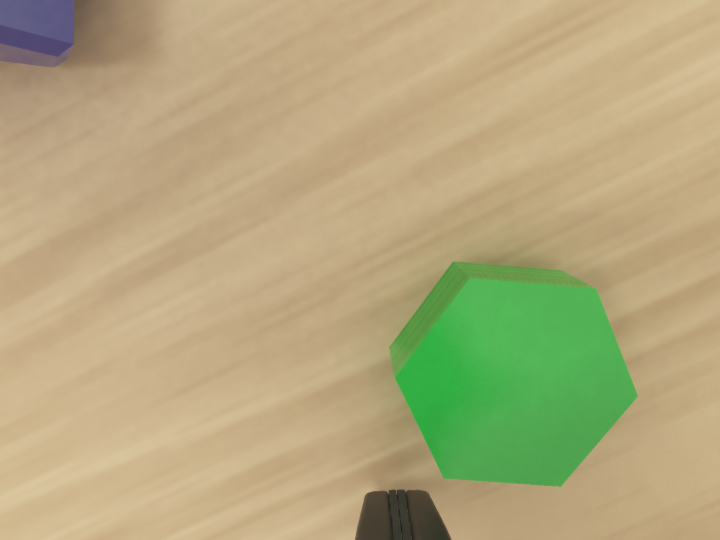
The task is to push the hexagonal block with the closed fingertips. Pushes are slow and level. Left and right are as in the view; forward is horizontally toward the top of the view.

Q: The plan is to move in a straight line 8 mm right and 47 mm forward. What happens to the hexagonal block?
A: It slides, and turns clockwise by about 30° (seen from above).
